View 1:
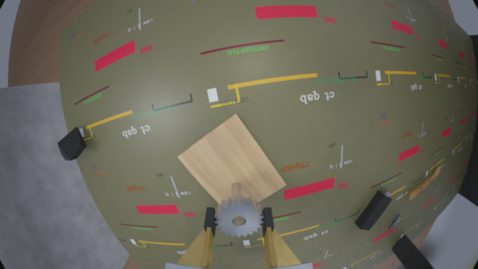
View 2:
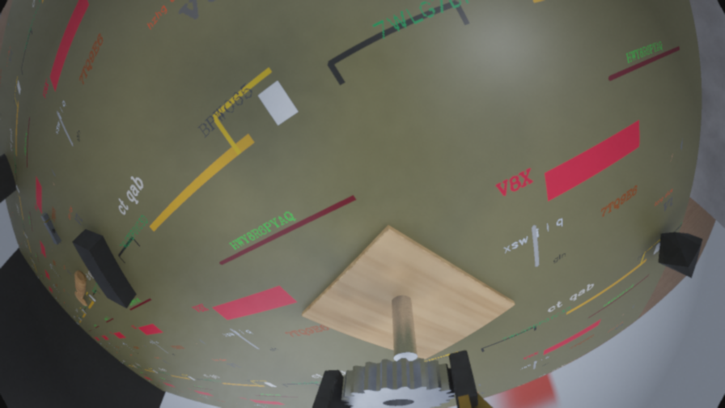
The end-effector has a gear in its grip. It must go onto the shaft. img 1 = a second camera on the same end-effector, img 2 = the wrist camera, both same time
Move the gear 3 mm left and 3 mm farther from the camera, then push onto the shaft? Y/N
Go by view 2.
No. That move goes the wrong way. Move the gear 3 mm right and 3 mm farther from the camera. Then guide it straight on.

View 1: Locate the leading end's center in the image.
[238, 213]

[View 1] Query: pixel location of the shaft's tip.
[235, 203]

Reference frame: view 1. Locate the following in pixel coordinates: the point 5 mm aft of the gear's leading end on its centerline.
[239, 217]

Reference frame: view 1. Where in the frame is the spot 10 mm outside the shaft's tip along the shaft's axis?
[235, 210]

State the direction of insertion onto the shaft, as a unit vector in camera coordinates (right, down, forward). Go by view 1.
[0.00, -0.24, 0.97]

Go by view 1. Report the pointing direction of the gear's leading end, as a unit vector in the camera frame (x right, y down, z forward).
[-0.02, -0.24, 0.97]

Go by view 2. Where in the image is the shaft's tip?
[405, 357]

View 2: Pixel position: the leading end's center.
[398, 378]

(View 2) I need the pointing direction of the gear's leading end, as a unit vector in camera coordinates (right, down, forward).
[0.05, -0.52, 0.85]

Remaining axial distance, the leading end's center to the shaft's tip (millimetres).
10 mm

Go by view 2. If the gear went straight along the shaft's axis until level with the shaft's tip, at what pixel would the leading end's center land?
[397, 355]

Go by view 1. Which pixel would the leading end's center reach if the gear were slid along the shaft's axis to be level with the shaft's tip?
[238, 206]

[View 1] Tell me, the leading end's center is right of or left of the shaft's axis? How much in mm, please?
3 mm right

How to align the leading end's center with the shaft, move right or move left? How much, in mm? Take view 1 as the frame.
3 mm left
